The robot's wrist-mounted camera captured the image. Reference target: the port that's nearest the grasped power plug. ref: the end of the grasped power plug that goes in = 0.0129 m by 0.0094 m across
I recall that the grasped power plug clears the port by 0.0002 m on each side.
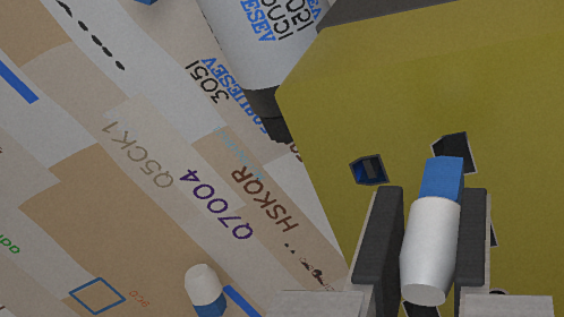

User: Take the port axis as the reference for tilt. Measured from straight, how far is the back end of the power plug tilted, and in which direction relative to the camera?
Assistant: 19°, away from the camera

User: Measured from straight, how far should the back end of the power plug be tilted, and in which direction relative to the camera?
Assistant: 19°, toward the camera

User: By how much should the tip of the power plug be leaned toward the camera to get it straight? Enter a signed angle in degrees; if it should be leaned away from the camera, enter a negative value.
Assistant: -19°

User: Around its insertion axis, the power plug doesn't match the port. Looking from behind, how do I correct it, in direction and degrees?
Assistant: Counter-clockwise by 14°

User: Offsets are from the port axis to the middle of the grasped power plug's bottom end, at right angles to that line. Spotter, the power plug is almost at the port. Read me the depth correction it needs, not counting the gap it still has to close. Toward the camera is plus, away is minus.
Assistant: -4.0 mm

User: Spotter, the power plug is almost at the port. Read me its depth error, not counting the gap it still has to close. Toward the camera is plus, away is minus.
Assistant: +4.0 mm

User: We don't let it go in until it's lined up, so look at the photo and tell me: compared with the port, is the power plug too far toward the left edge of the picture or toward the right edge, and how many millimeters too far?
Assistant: Toward the left edge, 1.4 mm

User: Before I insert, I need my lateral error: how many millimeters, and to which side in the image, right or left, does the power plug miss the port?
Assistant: 1.4 mm, left

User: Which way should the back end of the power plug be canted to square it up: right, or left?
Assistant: It should be canted right.

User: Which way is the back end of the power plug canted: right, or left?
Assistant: It's canted left.

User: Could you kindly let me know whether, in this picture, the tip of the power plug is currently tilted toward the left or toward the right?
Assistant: The tip is tilted toward the right.
